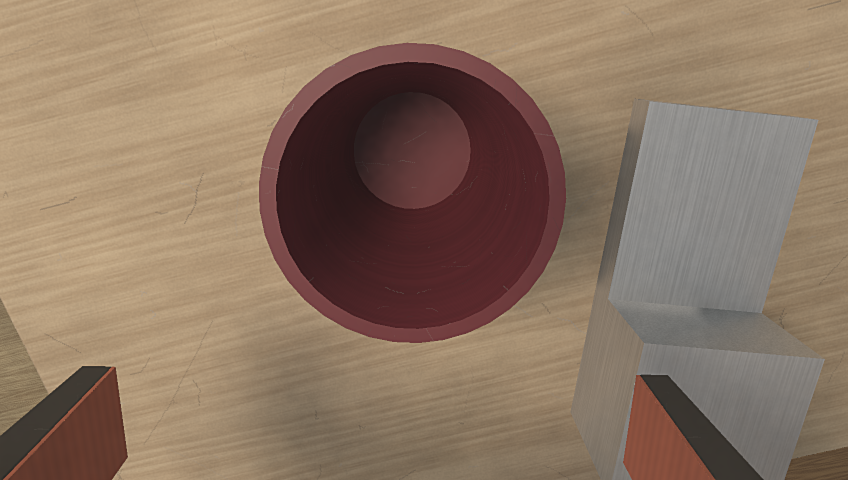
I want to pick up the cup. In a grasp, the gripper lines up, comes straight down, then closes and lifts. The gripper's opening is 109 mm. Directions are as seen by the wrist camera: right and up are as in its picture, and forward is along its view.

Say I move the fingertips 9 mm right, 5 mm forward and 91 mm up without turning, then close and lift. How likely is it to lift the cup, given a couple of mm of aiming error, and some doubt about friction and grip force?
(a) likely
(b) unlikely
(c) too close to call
b

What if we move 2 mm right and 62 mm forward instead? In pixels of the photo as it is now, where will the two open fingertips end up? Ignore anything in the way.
[227, 355] and [567, 361]

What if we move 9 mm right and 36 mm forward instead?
[223, 374] and [618, 380]

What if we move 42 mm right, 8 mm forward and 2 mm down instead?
[325, 413] and [797, 419]
